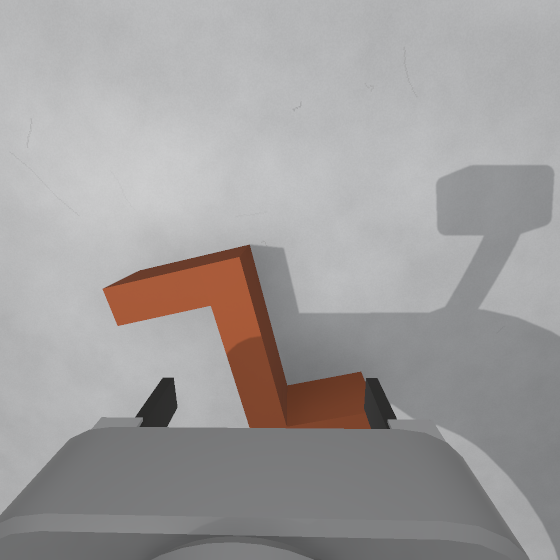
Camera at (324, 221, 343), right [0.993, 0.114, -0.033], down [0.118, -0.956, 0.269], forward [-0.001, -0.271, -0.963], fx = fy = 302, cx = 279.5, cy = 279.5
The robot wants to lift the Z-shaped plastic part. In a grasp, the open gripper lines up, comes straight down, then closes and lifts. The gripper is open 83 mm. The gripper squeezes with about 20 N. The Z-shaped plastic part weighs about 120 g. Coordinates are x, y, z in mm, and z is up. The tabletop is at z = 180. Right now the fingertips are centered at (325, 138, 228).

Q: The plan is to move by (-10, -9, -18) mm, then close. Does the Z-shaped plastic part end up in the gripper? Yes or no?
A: Yes

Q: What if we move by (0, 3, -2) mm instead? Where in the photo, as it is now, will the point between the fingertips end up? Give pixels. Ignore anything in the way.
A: (270, 383)

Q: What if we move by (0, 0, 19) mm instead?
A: (266, 422)

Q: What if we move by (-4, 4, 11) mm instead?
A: (258, 399)

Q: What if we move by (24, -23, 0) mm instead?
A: (316, 439)

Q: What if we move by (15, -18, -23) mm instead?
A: (296, 395)

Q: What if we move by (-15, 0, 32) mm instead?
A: (218, 444)

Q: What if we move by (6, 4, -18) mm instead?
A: (285, 362)
